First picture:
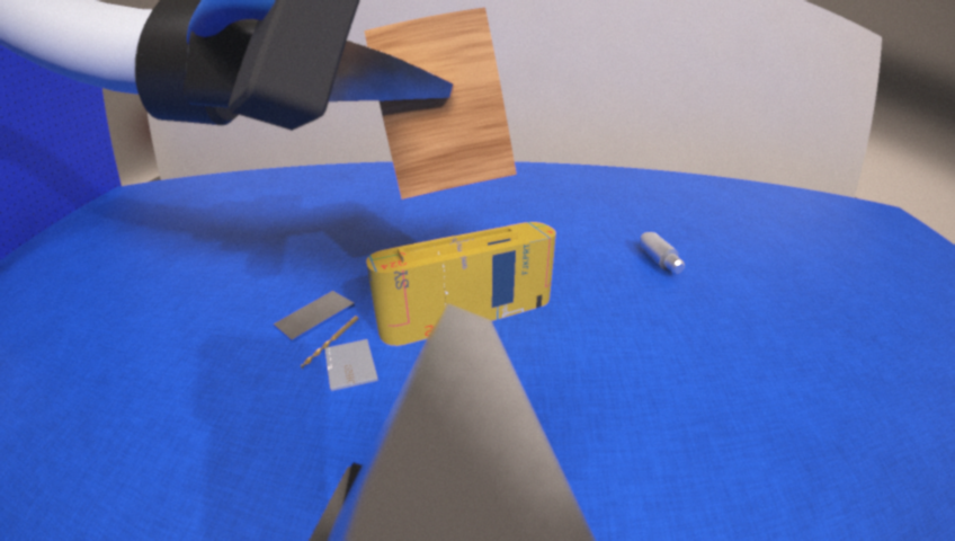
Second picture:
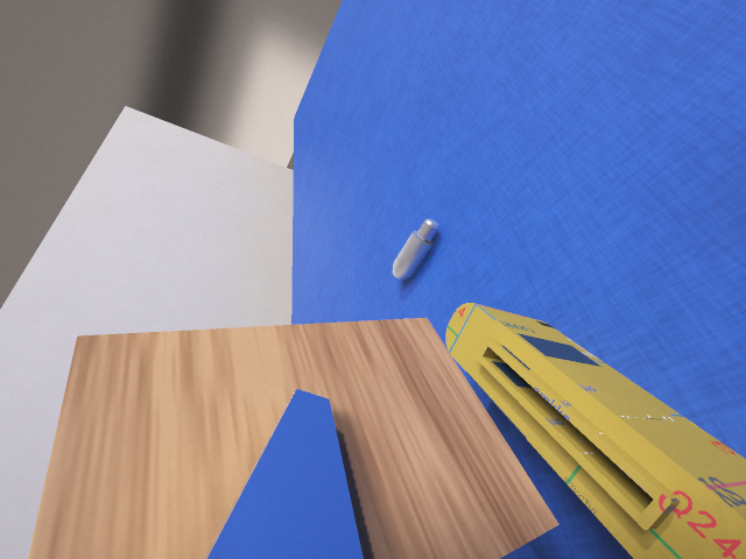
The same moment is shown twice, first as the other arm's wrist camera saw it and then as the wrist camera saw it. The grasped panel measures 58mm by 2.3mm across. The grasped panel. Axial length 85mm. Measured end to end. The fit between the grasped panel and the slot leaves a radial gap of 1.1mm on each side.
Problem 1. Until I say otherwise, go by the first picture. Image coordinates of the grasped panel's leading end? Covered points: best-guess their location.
[459, 186]
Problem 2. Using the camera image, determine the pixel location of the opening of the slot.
[459, 239]
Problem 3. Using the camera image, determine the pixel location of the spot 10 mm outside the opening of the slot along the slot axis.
[459, 221]
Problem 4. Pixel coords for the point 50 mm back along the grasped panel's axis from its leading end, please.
[438, 86]
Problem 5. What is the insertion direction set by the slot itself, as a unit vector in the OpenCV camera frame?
[0.00, 0.87, 0.50]
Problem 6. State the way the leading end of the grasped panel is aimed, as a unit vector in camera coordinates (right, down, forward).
[0.18, 0.90, 0.39]
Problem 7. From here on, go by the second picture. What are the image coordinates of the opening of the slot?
[547, 410]
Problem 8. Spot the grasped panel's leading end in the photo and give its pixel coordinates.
[477, 402]
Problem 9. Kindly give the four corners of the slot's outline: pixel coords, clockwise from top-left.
[488, 346], [653, 499], [641, 513], [482, 356]
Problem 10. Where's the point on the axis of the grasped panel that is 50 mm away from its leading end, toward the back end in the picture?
[290, 445]
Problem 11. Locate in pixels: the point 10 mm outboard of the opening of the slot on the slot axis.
[525, 408]
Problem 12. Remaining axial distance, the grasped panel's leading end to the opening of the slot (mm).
29.4 mm
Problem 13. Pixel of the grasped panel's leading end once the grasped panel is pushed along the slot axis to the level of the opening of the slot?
[547, 408]
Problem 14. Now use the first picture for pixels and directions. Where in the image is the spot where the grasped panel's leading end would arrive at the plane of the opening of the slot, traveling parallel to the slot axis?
[460, 239]
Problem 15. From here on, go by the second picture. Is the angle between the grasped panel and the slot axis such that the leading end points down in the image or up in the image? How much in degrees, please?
Up, 12.2°
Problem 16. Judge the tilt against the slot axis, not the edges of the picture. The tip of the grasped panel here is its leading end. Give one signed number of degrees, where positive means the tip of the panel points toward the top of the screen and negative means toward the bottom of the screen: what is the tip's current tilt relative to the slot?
12.2
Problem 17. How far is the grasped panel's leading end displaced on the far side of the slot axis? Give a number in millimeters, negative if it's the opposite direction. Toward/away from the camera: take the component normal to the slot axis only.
-0.3
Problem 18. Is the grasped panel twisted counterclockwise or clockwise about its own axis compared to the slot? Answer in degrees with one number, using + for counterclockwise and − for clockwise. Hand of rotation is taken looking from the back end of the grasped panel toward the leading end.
-16.2
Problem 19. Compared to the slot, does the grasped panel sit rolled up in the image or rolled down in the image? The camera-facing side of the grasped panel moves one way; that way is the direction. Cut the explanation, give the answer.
Down
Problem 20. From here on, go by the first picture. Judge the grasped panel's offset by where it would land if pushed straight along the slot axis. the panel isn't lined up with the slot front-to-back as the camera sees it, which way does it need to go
back, away from the camera
